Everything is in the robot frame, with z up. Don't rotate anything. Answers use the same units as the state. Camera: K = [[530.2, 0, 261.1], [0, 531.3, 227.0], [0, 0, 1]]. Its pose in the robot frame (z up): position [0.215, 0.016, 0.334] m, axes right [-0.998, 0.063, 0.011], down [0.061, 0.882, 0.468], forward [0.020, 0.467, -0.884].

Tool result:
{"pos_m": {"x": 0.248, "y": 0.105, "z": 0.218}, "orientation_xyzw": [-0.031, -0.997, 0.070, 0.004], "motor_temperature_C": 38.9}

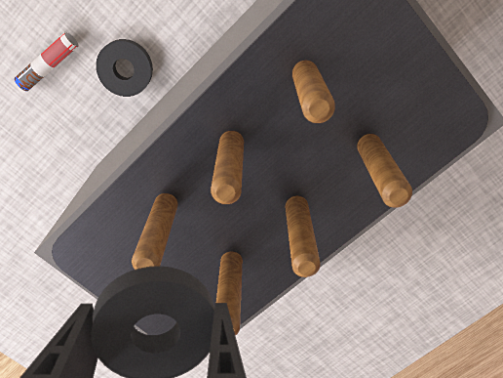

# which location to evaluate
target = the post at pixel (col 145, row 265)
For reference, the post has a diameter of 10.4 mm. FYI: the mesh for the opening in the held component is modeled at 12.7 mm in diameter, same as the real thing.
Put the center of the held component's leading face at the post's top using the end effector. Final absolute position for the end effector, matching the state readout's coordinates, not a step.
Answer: {"x": 0.261, "y": 0.116, "z": 0.172}
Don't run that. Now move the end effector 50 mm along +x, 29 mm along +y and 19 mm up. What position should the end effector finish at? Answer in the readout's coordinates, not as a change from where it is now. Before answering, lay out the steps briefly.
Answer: Now at {"x": 0.248, "y": 0.105, "z": 0.218}
Move by {"x": 0.050, "y": 0.029, "z": 0.019}
x: 0.248 + 0.050 = 0.298
y: 0.105 + 0.029 = 0.134
z: 0.218 + 0.019 = 0.237
Final answer: {"x": 0.298, "y": 0.134, "z": 0.237}
